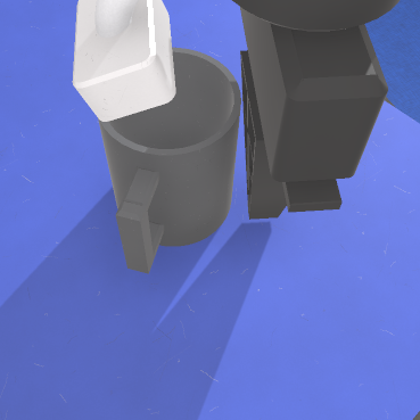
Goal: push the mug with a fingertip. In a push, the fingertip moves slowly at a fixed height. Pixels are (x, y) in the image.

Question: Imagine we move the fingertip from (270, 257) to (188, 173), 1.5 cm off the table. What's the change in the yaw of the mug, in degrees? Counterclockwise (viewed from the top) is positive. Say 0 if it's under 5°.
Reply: 55
